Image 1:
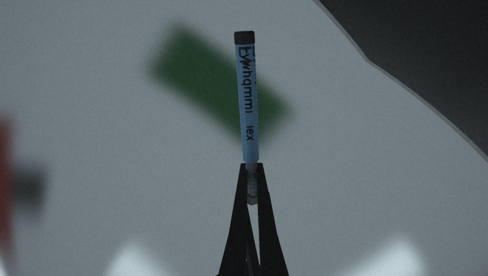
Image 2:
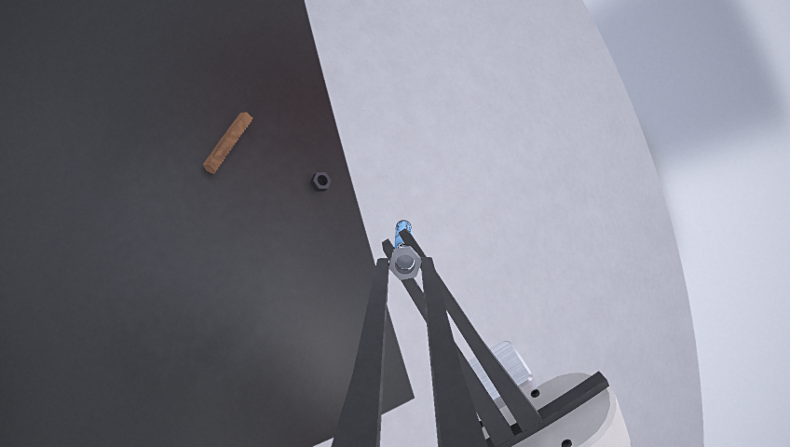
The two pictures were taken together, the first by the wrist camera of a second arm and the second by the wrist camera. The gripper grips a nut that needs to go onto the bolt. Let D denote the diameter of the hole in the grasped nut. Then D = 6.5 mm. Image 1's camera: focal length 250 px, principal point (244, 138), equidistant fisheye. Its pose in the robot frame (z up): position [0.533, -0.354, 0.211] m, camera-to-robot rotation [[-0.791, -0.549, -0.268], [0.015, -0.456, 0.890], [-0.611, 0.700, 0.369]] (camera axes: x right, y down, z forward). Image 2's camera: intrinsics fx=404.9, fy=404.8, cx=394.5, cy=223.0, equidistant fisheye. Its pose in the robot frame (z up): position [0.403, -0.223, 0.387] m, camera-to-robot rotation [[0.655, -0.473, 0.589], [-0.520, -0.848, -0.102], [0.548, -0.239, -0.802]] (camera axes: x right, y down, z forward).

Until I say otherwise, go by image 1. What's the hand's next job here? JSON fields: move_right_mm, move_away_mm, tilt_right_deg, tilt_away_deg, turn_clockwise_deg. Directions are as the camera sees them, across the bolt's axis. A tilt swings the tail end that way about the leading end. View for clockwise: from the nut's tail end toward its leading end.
{"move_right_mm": 0.1, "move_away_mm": 0.0, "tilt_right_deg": 0, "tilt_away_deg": 0, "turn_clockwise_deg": 0}

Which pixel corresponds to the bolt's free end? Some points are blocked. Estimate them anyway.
(252, 191)

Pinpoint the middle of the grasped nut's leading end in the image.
(252, 191)

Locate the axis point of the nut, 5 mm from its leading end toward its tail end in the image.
(252, 198)

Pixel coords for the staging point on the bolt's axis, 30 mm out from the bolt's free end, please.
(254, 228)

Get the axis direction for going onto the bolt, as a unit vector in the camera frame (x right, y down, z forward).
[-0.06, -0.89, -0.45]

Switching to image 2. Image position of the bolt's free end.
(404, 261)

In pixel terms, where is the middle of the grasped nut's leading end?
(404, 261)

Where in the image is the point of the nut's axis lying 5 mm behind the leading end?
(405, 264)

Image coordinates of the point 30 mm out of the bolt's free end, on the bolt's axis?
(405, 286)

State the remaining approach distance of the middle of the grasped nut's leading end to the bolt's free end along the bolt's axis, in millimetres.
0 mm

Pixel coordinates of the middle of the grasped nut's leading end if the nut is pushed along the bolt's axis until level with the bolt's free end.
(404, 260)

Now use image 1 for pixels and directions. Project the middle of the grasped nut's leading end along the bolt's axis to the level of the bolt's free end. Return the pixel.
(252, 191)
